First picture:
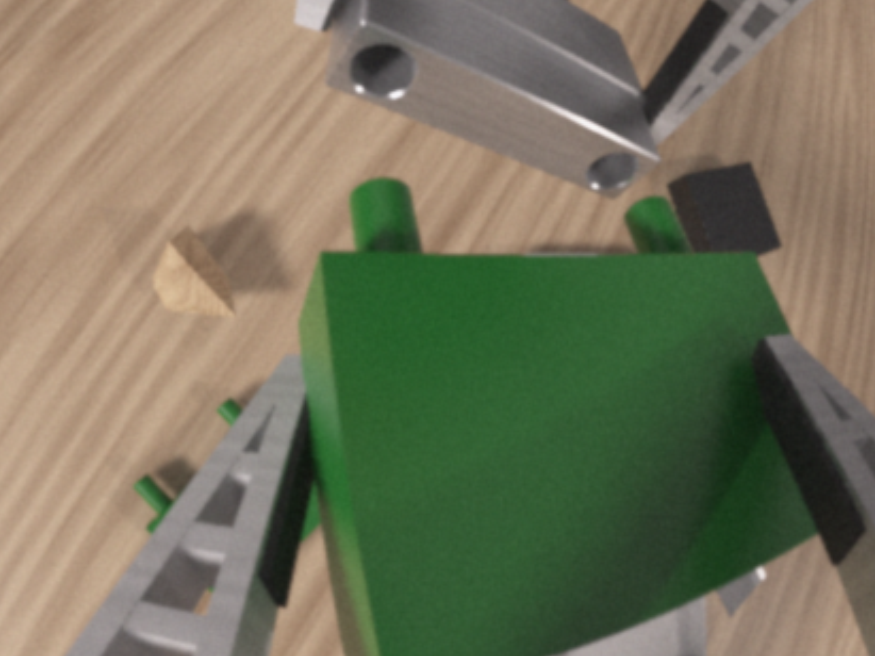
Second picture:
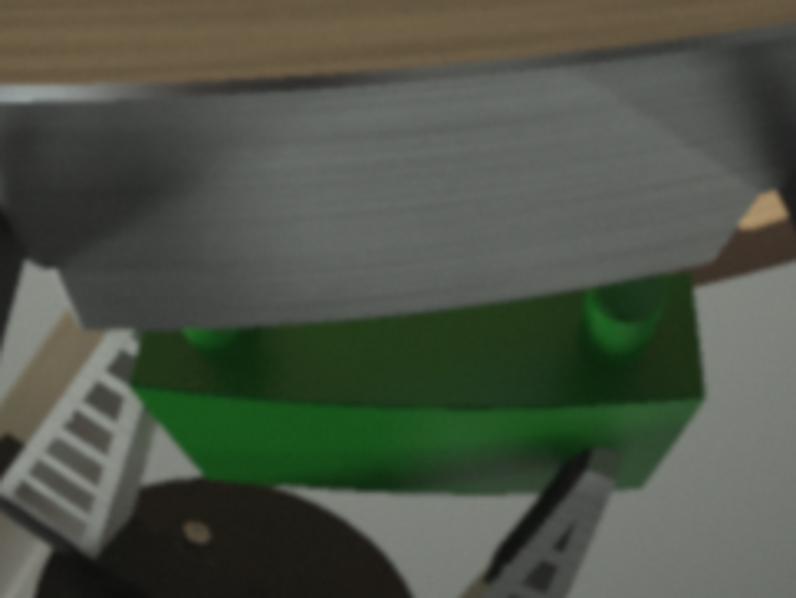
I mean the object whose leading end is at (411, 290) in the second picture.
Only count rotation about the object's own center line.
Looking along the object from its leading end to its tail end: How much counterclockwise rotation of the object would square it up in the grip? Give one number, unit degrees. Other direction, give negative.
-22
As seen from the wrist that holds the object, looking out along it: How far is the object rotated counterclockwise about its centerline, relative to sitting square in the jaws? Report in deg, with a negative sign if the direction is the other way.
-22
